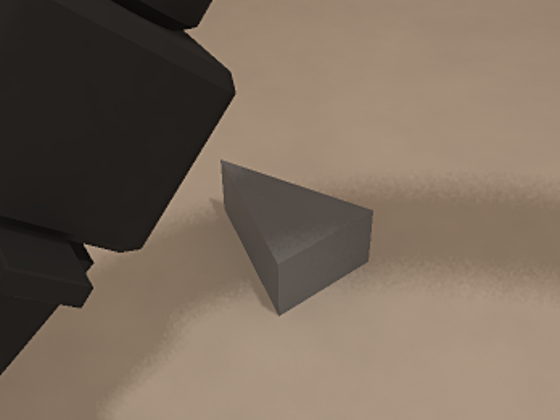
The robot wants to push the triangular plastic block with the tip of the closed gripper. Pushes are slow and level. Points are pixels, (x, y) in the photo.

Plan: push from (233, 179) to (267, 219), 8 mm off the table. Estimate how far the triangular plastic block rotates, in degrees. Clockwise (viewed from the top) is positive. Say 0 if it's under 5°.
-14
